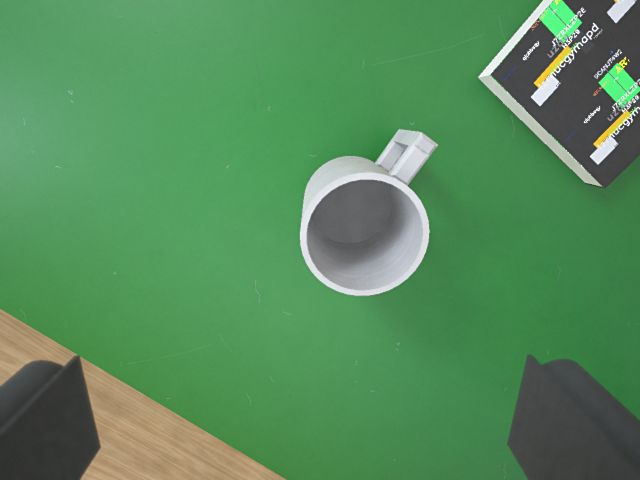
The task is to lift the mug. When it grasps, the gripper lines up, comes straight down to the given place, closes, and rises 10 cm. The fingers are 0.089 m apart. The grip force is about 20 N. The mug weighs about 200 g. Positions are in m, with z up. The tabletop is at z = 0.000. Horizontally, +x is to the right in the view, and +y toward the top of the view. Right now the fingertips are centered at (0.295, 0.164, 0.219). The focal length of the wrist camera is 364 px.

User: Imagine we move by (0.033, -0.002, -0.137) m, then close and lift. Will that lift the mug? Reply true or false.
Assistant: true

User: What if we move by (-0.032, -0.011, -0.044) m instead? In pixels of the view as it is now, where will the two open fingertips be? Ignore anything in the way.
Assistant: (76, 330) and (345, 330)

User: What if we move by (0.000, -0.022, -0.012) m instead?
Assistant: (135, 438) and (477, 435)
